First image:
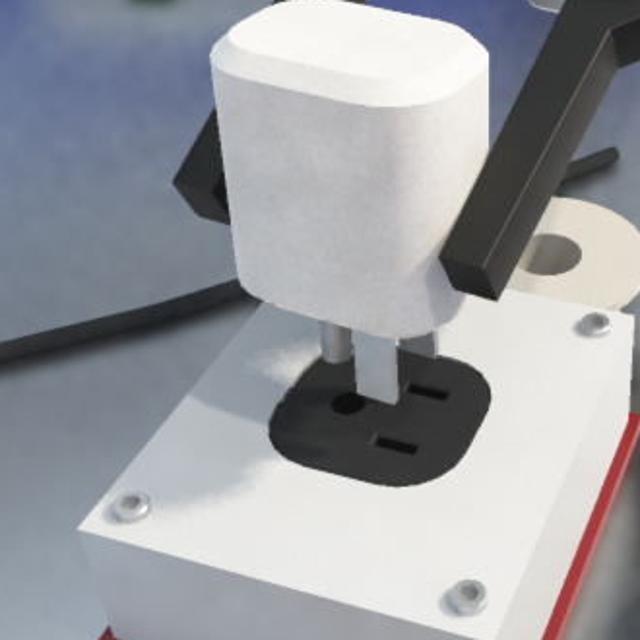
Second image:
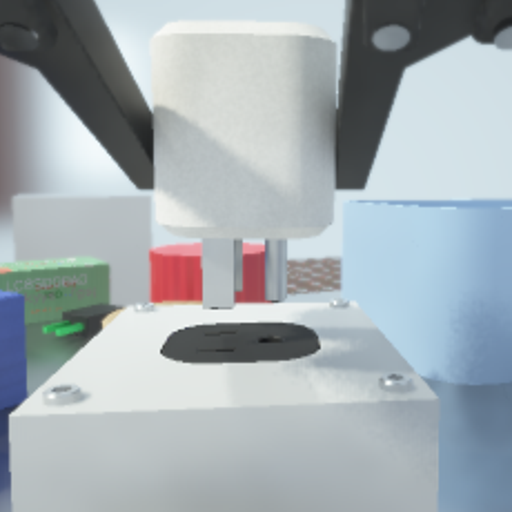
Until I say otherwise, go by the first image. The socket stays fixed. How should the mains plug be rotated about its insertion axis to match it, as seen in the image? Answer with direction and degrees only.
counterclockwise 6 degrees
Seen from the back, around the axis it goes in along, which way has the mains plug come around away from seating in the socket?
Clockwise
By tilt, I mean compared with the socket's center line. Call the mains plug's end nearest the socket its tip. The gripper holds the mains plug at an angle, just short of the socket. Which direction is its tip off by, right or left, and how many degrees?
Left, 2 degrees
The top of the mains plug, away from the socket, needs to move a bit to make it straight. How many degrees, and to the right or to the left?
2° to the left
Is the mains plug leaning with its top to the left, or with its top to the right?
Top to the right
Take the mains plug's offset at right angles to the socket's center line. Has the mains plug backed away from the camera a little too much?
Yes
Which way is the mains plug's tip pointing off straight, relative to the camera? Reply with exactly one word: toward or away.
toward
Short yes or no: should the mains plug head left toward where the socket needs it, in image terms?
No
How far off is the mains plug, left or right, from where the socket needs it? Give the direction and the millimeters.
1.0 mm left
